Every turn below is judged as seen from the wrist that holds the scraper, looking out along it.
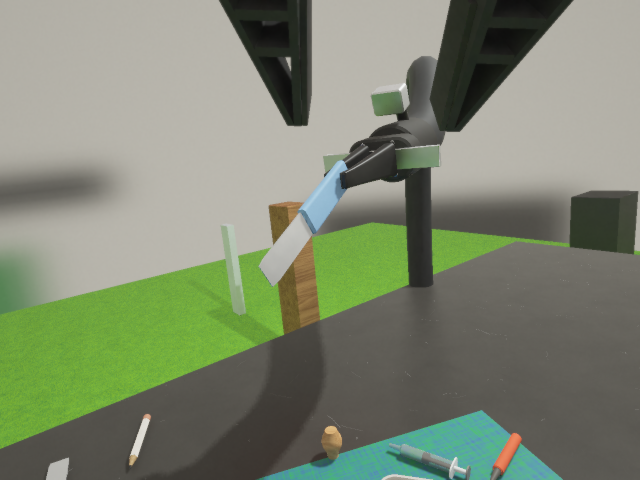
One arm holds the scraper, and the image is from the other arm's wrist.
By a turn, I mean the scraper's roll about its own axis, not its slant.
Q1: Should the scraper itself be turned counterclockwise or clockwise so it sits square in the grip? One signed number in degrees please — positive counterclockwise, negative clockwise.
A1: 8
